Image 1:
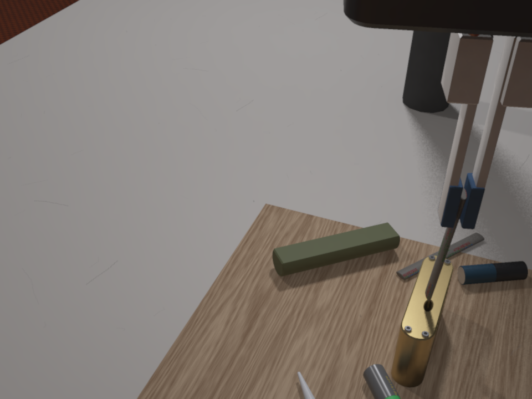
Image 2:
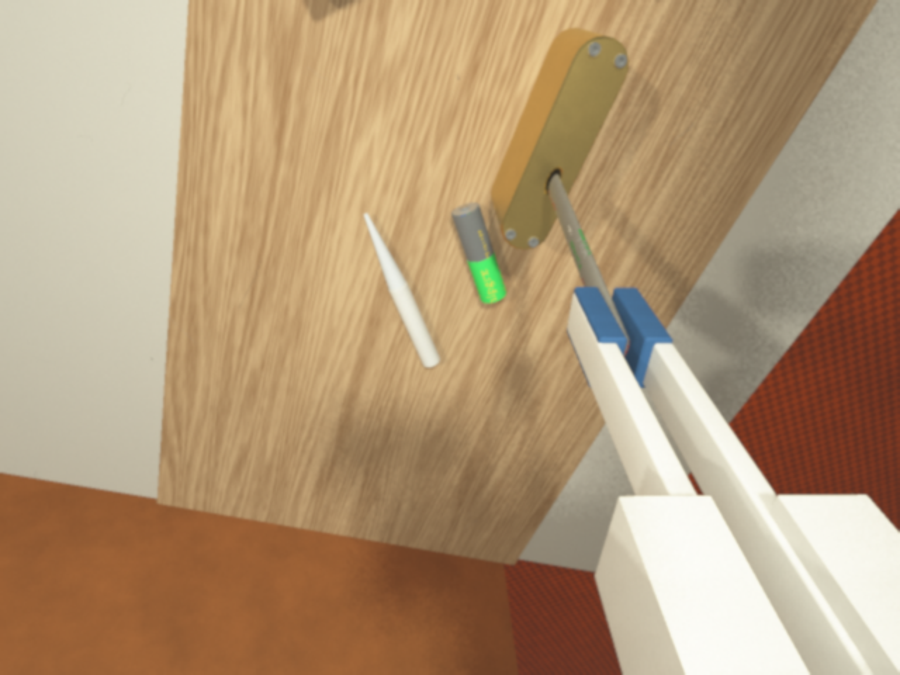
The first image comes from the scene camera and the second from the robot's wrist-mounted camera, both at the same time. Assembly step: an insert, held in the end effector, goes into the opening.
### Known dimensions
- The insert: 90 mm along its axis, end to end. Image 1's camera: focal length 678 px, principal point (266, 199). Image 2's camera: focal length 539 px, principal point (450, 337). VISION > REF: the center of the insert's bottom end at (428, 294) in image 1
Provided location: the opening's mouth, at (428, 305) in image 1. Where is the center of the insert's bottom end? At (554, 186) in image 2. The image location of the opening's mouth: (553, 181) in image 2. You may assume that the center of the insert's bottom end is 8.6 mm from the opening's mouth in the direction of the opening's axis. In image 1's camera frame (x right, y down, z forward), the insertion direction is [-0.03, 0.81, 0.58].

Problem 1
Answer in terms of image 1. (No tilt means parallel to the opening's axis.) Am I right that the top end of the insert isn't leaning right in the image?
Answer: No
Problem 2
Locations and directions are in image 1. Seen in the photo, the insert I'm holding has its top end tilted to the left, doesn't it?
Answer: No
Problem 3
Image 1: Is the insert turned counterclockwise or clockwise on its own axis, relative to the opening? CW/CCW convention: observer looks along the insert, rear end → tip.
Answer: counterclockwise
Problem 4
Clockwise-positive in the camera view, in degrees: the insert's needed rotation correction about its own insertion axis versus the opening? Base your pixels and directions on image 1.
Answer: 18°
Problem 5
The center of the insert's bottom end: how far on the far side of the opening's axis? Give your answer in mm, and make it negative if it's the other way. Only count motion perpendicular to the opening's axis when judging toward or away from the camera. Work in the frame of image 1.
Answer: 0.2
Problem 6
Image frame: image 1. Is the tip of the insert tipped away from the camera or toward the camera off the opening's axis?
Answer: away
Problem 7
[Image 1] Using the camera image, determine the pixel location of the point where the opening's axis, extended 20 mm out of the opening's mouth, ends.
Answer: (434, 282)
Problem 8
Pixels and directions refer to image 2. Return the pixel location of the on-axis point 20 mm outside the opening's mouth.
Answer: (564, 198)
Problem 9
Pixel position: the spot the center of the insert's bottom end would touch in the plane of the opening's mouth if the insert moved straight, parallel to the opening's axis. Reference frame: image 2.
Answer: (549, 179)
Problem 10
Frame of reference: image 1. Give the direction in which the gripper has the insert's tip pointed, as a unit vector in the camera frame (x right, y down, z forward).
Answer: [-0.04, 0.70, 0.71]
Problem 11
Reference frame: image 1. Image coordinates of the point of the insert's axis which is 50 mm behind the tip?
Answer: (446, 242)
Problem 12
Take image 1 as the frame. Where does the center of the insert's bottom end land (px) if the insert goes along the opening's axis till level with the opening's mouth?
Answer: (426, 304)
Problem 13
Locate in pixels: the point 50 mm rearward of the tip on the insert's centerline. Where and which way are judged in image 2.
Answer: (584, 262)
